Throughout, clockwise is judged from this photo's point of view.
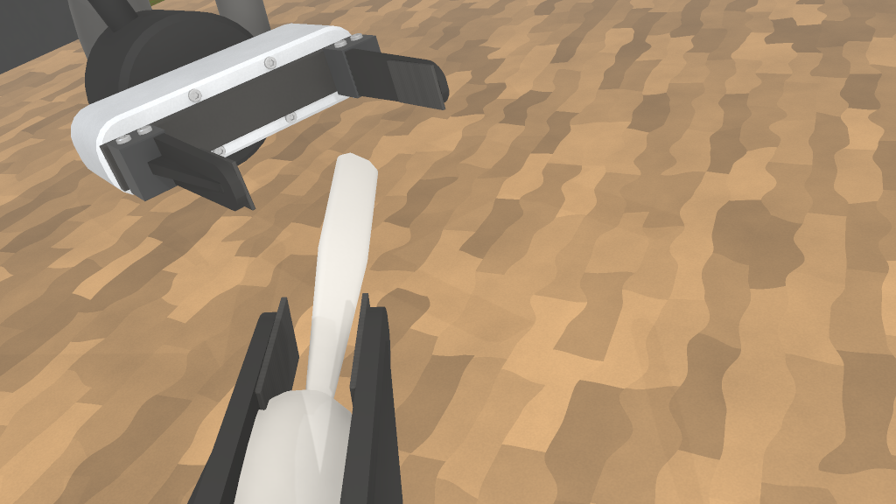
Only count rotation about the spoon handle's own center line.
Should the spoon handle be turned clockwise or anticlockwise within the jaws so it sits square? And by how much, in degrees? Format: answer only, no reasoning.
Anticlockwise, 30°
